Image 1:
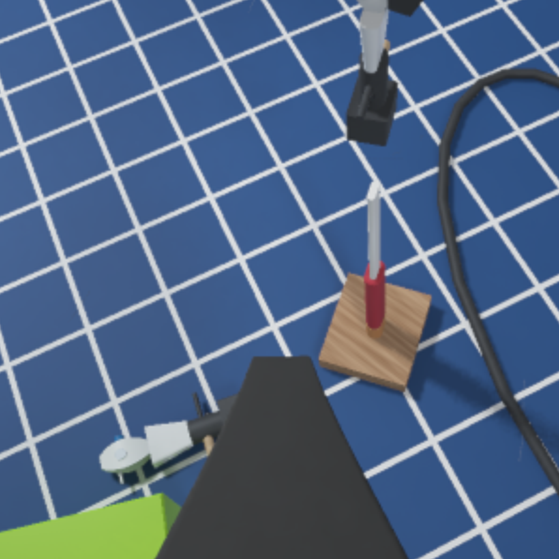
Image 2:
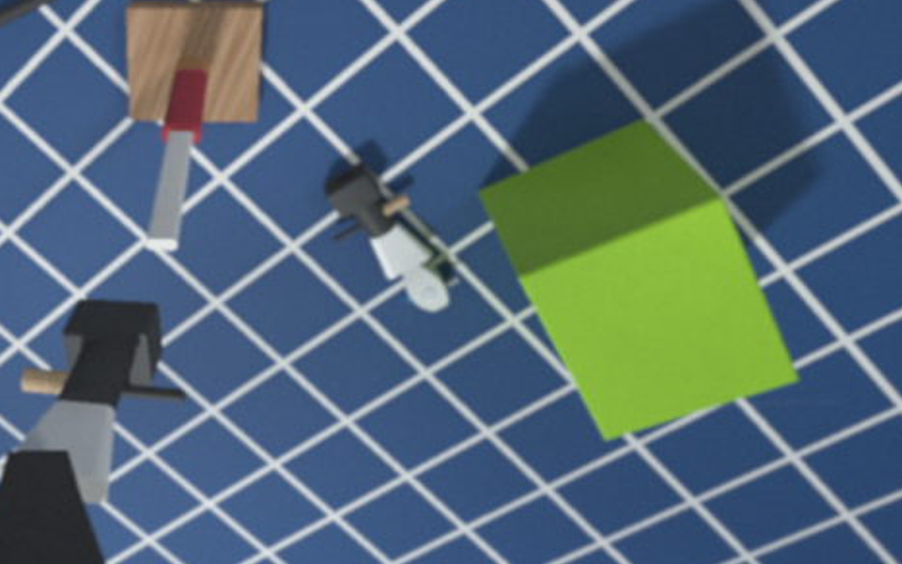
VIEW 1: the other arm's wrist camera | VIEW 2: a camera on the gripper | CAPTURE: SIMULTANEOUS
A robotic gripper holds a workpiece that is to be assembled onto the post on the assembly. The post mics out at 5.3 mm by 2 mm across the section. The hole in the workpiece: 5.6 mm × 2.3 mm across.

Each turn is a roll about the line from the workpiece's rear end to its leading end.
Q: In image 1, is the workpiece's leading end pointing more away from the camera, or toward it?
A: away

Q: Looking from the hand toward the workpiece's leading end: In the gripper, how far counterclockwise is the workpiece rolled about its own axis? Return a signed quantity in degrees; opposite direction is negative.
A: 7.2

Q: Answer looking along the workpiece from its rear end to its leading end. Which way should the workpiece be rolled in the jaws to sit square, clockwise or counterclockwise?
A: clockwise
